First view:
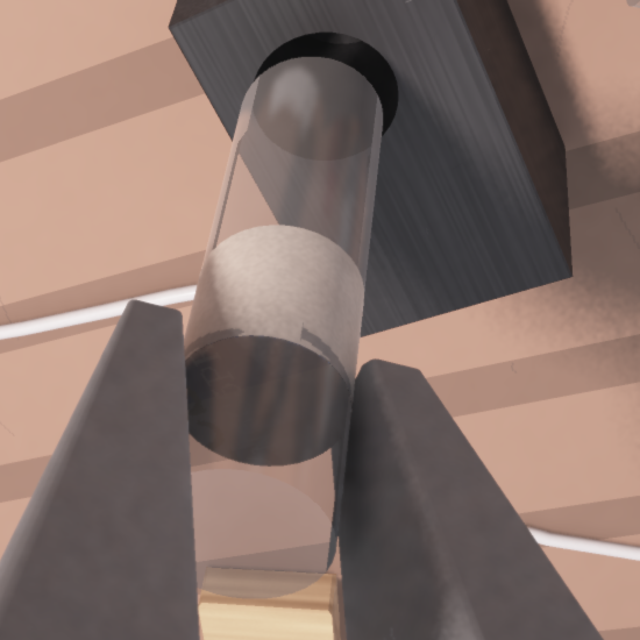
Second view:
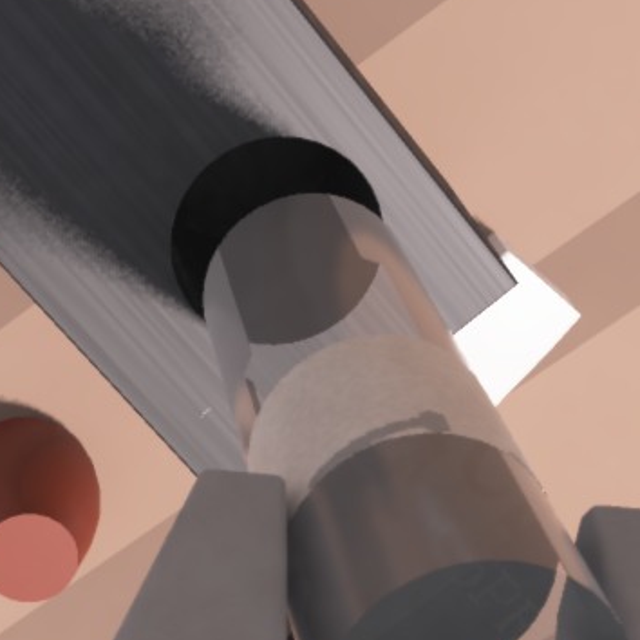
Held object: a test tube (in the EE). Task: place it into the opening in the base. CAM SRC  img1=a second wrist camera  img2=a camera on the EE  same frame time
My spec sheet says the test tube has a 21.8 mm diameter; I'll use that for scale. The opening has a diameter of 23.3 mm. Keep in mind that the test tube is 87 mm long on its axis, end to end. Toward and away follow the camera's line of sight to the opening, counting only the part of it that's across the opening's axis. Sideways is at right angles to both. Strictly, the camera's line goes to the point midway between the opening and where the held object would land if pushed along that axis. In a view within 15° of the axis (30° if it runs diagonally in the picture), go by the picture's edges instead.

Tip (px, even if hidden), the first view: [311, 117]
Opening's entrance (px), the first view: [324, 98]
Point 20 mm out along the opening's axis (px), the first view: [312, 168]
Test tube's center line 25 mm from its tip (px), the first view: [294, 211]
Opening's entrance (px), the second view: [277, 243]
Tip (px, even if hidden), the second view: [305, 292]
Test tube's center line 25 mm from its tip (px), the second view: [341, 378]
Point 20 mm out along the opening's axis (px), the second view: [302, 303]
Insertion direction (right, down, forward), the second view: [-0.04, -0.48, 0.87]
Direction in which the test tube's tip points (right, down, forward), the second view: [-0.04, -0.48, 0.87]
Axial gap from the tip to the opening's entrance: 9.9 mm
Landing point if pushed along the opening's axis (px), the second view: [293, 263]
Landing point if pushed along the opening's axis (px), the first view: [317, 83]

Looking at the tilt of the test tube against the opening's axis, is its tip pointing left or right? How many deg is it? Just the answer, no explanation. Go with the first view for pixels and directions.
0°

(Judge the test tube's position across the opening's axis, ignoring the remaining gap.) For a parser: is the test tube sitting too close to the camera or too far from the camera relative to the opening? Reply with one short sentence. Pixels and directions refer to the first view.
It is too close to the camera.

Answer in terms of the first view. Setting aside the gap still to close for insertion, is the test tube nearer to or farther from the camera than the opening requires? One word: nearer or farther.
nearer

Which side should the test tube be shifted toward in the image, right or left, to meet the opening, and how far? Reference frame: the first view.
Right, 1.5 mm

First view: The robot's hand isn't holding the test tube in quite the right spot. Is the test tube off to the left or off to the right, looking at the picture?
It's off to the left.
